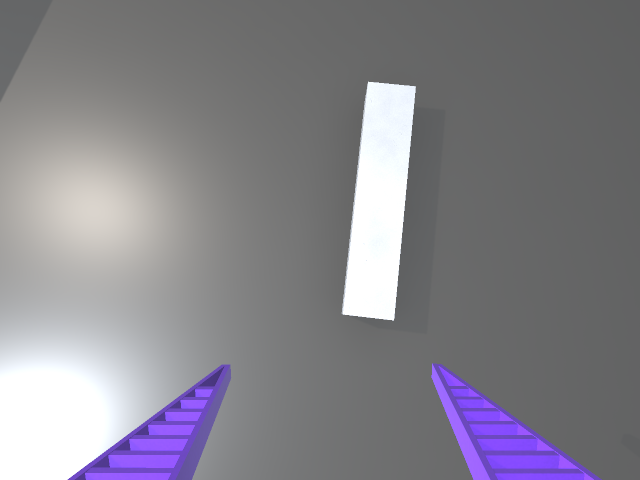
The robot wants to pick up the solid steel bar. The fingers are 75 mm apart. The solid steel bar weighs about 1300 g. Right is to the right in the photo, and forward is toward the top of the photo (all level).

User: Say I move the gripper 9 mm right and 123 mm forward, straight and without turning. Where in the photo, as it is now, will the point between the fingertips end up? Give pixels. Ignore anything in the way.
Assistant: [352, 61]

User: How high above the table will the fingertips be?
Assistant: 154 mm

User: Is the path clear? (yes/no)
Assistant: yes
